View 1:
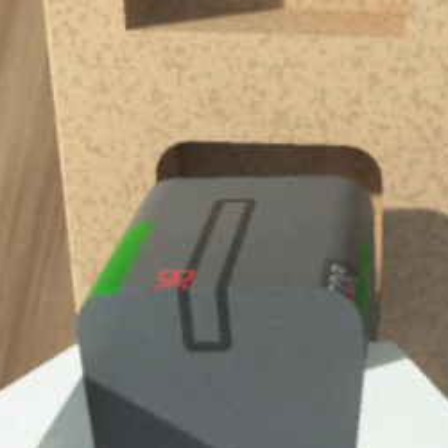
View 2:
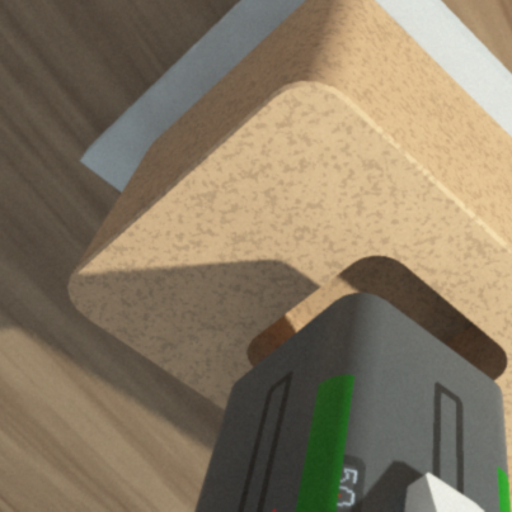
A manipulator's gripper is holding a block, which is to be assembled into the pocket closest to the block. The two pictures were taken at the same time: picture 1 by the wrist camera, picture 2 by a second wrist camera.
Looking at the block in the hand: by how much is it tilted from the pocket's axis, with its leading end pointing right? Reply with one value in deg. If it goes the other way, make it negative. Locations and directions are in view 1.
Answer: 0
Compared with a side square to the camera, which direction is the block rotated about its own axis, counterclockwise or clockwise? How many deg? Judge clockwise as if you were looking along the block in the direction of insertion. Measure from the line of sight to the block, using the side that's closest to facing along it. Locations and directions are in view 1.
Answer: counterclockwise, 18 degrees
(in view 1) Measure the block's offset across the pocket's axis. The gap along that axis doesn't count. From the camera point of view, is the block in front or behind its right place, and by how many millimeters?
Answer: Behind, 1 mm
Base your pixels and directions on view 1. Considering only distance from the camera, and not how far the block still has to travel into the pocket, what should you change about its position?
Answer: Move it closer to the camera
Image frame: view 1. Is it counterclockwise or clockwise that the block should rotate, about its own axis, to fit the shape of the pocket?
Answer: clockwise
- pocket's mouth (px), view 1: [270, 249]
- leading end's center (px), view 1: [263, 284]
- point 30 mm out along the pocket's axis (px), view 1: [241, 355]
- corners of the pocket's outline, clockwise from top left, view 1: [153, 139], [383, 146], [379, 349], [167, 343]
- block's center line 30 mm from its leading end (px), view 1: [230, 403]
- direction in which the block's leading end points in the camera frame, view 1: [0.02, -0.44, 0.90]
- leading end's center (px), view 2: [366, 397]
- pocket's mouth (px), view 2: [378, 358]
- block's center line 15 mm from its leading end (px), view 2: [356, 491]
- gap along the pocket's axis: 8 mm
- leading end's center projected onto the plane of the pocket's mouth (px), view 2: [371, 353]
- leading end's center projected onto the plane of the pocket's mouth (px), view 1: [270, 257]
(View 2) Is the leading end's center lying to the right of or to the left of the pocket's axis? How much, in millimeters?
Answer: left, 1 mm
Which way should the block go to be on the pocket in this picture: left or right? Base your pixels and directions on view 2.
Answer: right
